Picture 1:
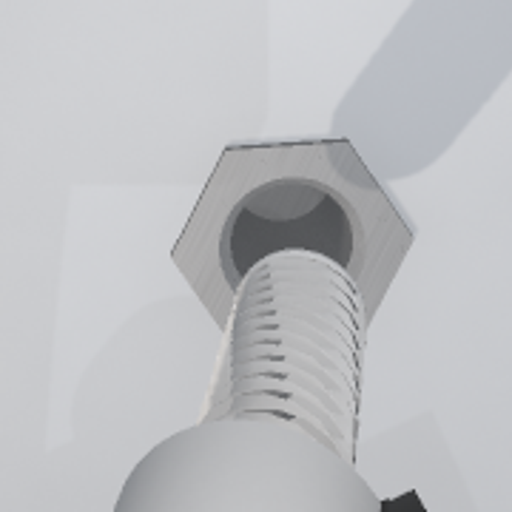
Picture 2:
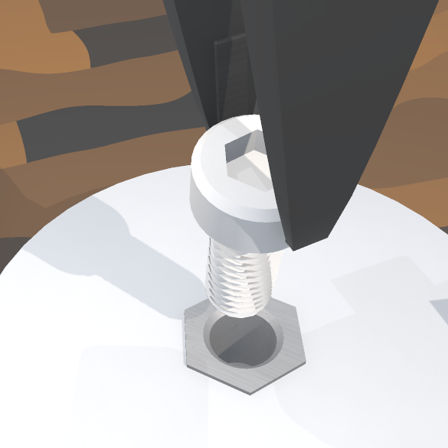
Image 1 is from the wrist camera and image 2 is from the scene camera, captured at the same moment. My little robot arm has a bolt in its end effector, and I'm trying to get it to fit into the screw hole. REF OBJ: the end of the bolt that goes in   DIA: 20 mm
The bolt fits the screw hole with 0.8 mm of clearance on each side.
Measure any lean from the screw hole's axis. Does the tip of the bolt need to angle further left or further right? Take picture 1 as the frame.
Further left
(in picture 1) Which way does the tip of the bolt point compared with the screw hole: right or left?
Right
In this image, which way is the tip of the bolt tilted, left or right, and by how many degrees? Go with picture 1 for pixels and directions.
Right, 11 degrees
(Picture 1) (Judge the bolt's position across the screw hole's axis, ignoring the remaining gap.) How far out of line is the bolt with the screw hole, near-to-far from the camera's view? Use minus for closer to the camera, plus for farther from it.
-3.0 mm
